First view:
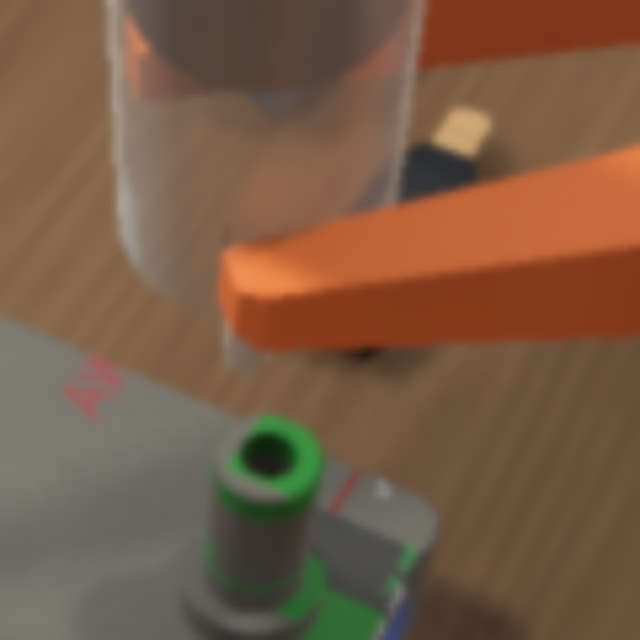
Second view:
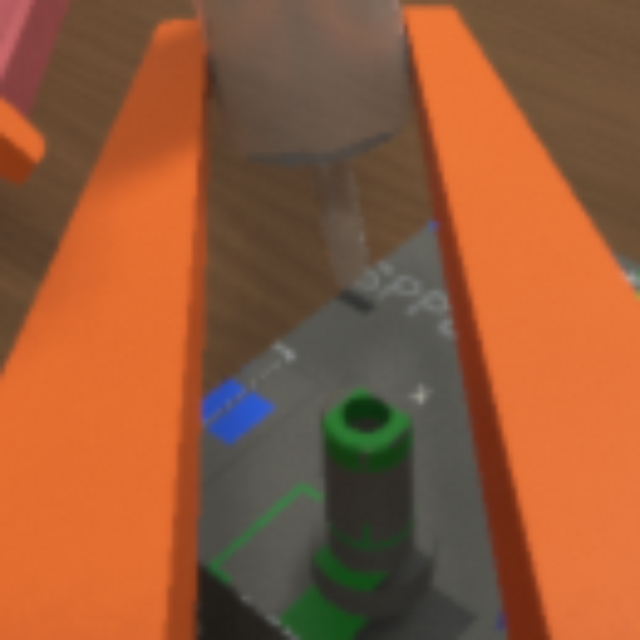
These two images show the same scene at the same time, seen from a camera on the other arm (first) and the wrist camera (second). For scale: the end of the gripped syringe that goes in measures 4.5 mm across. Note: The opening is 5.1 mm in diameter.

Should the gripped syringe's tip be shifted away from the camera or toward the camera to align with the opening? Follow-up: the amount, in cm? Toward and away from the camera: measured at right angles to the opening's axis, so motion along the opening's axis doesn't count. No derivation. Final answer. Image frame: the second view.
Toward, 0.3 cm
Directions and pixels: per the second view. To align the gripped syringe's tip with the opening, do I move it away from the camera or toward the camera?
Toward
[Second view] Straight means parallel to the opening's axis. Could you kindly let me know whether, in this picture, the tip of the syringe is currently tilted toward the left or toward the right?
The tip is tilted toward the right.
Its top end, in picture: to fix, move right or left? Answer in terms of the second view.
right
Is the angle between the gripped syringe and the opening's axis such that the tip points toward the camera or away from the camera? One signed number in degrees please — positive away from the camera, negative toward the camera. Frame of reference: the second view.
-5
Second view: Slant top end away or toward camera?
toward
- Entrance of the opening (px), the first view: (268, 455)
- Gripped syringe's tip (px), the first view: (248, 355)
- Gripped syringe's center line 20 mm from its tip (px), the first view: (255, 199)
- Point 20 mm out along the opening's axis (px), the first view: (291, 290)
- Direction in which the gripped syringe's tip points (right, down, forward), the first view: [0.06, 0.42, 0.91]
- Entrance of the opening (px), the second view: (366, 414)
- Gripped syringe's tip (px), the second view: (352, 280)
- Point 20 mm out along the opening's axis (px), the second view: (359, 253)
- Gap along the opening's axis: 1.4 cm
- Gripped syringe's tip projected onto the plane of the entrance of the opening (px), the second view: (357, 391)
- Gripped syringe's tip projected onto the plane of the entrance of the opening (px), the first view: (234, 469)
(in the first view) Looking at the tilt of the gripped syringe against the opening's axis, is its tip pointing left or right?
Right
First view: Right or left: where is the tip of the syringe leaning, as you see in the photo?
right
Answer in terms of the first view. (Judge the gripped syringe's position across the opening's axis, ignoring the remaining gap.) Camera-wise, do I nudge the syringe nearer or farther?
farther
